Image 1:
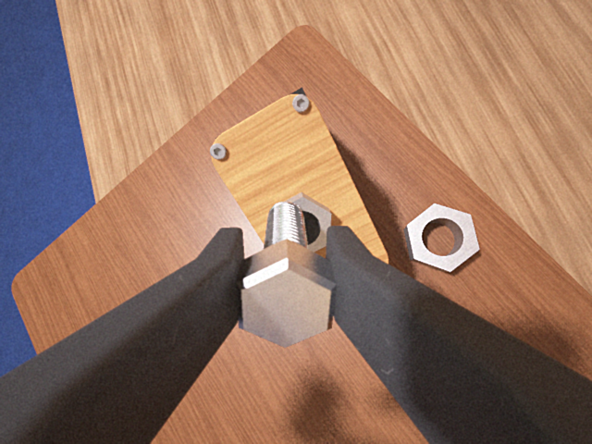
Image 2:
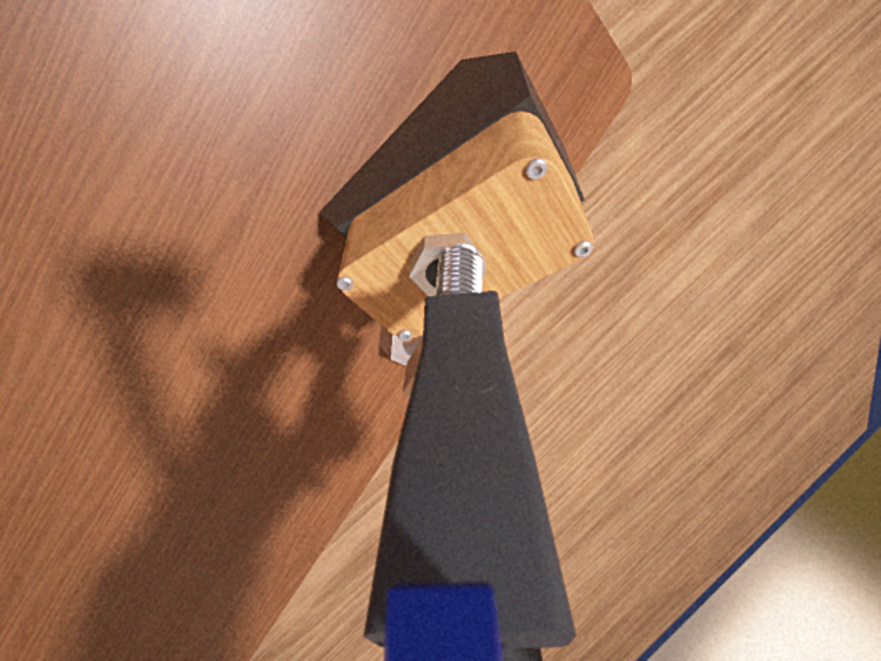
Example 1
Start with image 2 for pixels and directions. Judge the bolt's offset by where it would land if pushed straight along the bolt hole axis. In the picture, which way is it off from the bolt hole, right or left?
right
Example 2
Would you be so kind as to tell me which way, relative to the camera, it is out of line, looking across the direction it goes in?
Toward the camera
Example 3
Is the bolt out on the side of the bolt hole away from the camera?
No
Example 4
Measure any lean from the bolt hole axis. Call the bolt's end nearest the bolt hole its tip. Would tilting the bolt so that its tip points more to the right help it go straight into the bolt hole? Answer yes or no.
no
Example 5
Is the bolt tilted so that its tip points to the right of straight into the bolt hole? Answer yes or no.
yes
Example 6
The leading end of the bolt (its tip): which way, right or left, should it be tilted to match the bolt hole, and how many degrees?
Left, 4°
